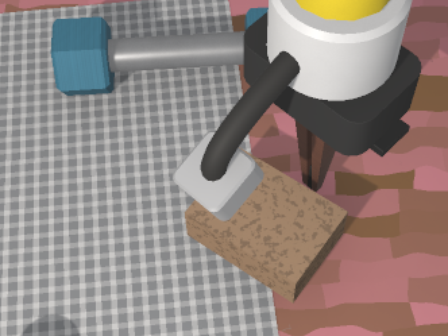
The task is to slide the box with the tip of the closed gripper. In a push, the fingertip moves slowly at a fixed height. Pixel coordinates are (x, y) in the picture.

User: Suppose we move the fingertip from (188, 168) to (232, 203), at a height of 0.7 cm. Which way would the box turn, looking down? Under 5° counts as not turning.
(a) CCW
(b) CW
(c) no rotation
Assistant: c
